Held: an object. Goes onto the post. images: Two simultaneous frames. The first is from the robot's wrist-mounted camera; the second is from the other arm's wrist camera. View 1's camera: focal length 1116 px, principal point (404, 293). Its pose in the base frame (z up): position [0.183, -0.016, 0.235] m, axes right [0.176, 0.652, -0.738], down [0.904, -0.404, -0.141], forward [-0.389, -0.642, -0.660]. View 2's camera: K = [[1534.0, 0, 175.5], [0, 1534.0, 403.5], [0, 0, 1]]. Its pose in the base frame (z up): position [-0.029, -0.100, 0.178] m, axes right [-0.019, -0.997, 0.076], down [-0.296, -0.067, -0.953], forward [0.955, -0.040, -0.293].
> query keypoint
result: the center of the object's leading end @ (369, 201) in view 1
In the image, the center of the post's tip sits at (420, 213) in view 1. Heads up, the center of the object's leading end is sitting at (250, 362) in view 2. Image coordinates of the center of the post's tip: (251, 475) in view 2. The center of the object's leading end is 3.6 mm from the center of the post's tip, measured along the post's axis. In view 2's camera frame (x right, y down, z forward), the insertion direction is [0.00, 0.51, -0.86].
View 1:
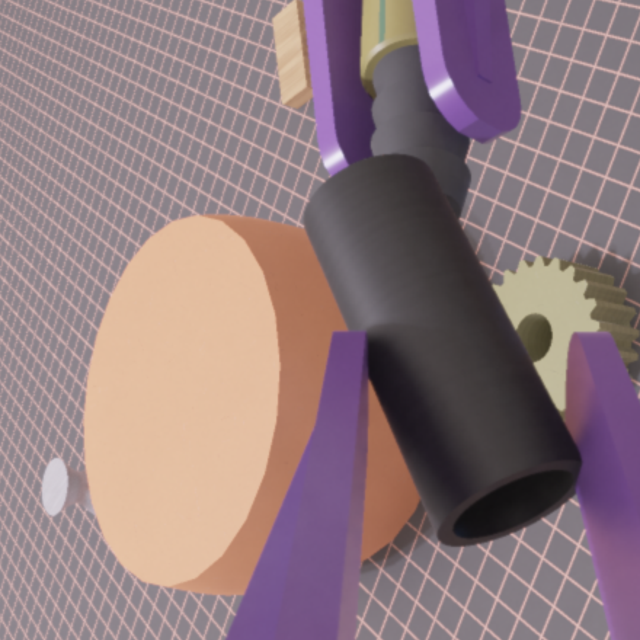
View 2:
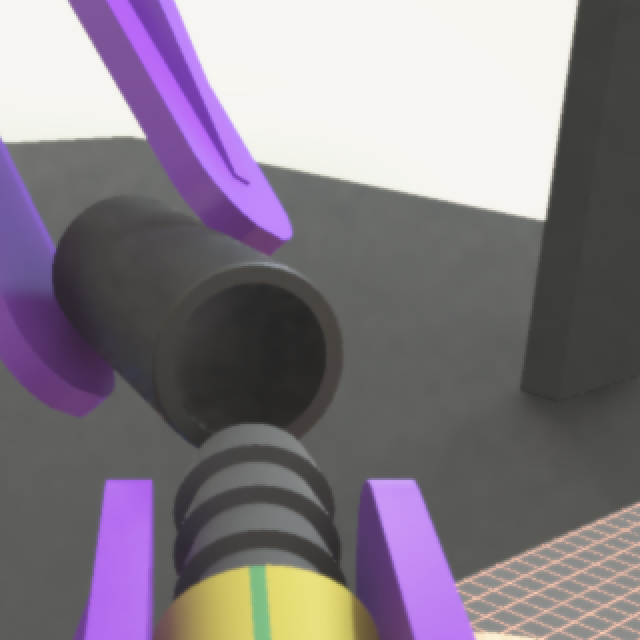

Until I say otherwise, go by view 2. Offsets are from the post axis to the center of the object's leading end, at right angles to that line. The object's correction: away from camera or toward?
Away from the camera.
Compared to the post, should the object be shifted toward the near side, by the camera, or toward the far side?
Toward the far side, 10.4 mm.
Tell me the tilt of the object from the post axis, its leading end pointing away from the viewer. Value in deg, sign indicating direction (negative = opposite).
-13.8
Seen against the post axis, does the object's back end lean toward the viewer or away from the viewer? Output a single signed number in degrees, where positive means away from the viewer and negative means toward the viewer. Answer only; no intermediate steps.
13.8
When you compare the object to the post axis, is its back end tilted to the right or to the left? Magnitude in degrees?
left, 17.1°
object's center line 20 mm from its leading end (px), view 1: (423, 316)
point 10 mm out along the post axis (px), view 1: (421, 270)
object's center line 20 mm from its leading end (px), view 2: (191, 318)
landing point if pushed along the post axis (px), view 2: (252, 381)
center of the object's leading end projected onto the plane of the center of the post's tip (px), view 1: (369, 181)
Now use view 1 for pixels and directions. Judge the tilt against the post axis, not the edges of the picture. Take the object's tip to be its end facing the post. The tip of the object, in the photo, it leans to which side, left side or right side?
left
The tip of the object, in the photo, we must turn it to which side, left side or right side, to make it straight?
right
